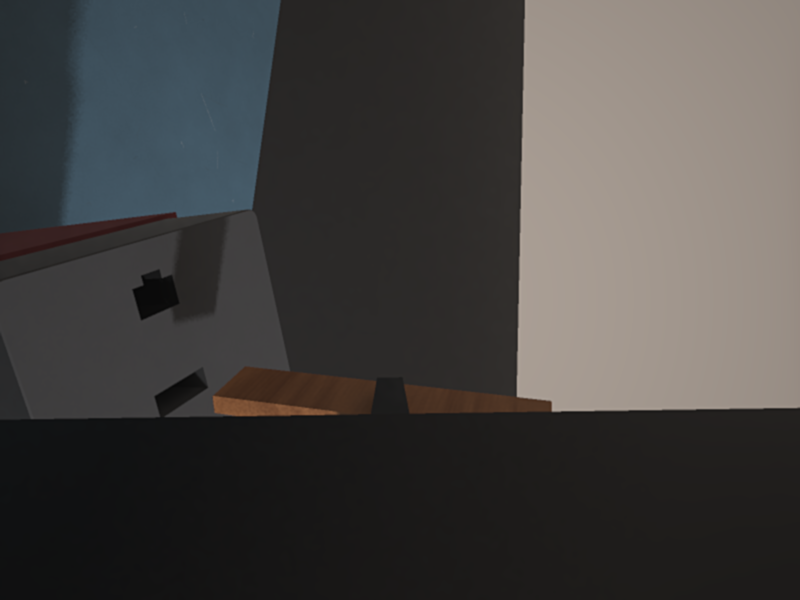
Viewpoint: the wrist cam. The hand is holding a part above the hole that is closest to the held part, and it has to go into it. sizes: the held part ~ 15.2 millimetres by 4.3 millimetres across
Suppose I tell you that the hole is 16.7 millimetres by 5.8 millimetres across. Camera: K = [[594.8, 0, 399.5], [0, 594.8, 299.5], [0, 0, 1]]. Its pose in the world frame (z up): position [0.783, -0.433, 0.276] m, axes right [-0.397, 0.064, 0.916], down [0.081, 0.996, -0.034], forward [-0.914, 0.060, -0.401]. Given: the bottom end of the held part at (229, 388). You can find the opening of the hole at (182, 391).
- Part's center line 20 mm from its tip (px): (309, 398)
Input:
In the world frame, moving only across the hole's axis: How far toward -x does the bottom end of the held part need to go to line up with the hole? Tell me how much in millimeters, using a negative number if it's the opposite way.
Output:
-2.5
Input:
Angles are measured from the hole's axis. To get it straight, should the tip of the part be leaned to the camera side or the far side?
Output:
Lean it 11° to the far side.
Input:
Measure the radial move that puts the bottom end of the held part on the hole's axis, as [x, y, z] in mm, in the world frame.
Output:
[2.5, 0.6, 0.0]
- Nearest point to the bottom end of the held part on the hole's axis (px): (223, 393)
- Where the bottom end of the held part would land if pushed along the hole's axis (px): (189, 387)
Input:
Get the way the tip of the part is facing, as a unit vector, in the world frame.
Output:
[0.17, -0.13, -0.98]
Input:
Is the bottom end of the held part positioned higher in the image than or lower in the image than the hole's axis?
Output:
Higher
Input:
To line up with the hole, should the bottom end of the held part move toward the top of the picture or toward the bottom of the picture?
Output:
Down
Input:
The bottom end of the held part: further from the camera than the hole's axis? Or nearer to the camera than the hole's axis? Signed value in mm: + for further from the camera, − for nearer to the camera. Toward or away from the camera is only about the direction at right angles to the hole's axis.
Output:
2.3
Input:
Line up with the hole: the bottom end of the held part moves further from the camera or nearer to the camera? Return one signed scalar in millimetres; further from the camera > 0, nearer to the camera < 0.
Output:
-2.3
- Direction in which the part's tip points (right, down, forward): [-0.97, -0.08, 0.23]
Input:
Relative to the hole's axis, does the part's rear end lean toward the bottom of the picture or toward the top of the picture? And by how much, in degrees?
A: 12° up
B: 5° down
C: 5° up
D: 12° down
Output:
B
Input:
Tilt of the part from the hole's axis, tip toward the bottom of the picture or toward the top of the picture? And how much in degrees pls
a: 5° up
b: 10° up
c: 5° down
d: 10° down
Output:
a
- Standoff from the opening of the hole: 12.2 mm
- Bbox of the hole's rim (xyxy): [154, 366, 208, 419]
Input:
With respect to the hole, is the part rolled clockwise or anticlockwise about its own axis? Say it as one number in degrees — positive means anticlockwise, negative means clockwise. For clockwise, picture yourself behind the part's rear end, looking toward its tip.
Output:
2
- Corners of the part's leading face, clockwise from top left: (211, 395), (244, 366), (246, 381), (214, 412)
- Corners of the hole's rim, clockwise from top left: (154, 396), (202, 366), (208, 387), (160, 419)
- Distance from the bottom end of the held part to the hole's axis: 2.6 mm
